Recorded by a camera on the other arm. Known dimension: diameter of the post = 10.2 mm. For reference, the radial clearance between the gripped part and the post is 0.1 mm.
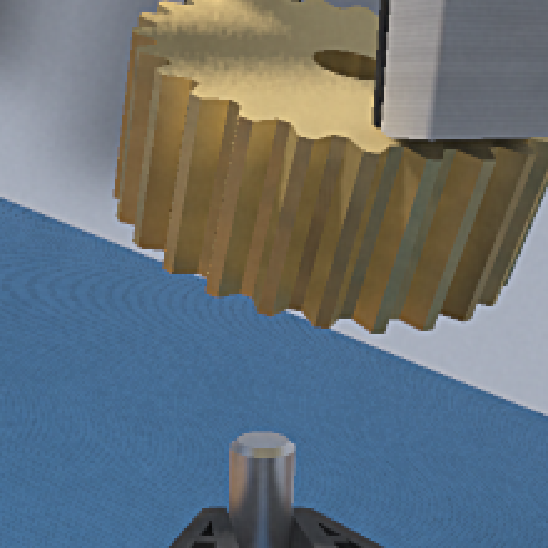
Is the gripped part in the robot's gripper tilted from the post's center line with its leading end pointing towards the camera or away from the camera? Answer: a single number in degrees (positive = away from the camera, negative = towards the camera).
18
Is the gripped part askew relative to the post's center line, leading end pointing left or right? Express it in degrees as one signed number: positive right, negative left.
-11
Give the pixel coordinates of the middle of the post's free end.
(262, 440)
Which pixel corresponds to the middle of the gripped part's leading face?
(311, 222)
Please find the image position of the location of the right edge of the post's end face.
(288, 440)
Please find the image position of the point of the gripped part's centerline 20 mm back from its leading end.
(347, 82)
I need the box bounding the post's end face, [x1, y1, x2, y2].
[237, 432, 288, 448]
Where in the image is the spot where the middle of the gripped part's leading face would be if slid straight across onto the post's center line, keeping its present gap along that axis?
(269, 222)
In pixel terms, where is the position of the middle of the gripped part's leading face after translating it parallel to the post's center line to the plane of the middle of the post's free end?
(301, 439)
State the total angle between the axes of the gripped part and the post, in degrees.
21°
